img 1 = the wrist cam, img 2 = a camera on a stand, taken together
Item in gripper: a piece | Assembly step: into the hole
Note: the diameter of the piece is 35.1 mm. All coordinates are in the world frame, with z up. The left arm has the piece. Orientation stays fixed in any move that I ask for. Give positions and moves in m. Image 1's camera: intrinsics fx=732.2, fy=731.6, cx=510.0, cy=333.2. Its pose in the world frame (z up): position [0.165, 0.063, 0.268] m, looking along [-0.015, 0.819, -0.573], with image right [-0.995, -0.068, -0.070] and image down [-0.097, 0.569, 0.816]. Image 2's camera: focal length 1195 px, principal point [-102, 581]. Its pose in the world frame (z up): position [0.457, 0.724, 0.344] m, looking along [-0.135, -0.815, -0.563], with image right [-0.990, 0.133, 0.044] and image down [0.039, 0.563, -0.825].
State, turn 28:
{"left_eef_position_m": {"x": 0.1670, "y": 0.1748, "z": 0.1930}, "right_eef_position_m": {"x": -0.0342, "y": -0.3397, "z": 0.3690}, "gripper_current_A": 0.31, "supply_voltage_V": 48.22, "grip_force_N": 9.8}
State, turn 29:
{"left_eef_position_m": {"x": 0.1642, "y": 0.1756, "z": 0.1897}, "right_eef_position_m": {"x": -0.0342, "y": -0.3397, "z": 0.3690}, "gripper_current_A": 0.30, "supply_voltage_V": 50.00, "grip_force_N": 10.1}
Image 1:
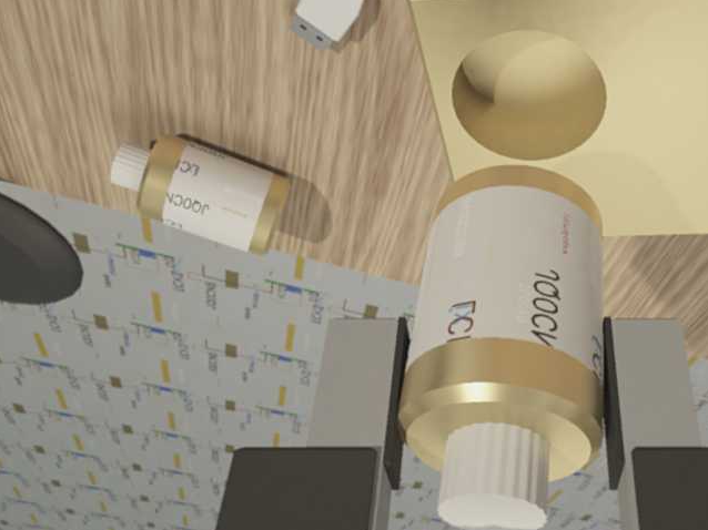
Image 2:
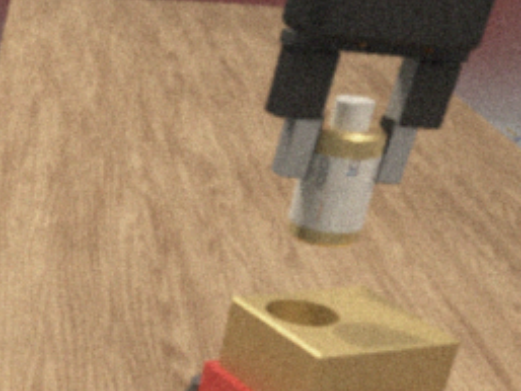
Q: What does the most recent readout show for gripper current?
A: 0.30 A
